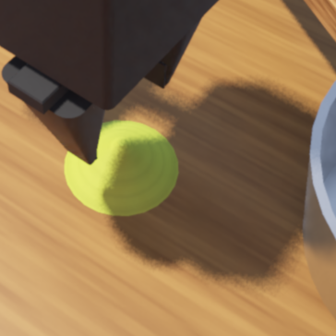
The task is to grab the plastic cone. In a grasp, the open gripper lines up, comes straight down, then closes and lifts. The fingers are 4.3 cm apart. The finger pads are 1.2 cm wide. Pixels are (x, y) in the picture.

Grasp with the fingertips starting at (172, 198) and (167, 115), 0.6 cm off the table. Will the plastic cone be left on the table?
Yes.
